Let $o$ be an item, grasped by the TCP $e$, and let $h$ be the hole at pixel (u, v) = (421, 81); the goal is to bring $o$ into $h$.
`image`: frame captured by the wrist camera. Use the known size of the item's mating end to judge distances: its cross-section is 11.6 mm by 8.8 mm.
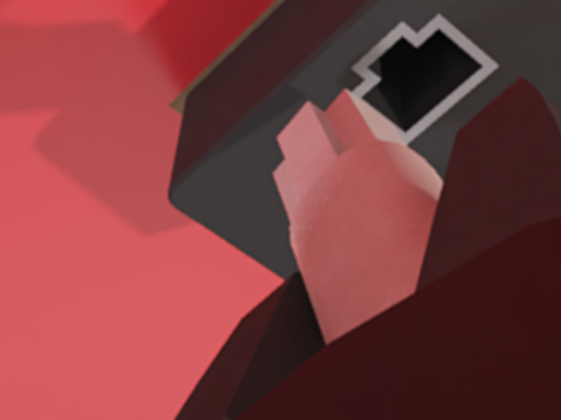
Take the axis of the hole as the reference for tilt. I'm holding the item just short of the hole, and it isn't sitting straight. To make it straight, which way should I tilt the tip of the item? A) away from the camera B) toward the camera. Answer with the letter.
B

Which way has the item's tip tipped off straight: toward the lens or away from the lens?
Away from the lens, by 11.5°.

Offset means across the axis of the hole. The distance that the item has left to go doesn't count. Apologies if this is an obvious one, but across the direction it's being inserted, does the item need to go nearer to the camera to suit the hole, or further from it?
nearer

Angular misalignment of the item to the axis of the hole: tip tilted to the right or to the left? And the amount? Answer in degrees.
left, 11.9°

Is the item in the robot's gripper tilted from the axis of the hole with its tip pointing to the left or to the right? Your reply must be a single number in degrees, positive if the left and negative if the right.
11.9
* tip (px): (332, 147)
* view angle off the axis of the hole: 32.8°

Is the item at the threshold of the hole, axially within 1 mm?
no
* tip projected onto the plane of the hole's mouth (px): (331, 102)
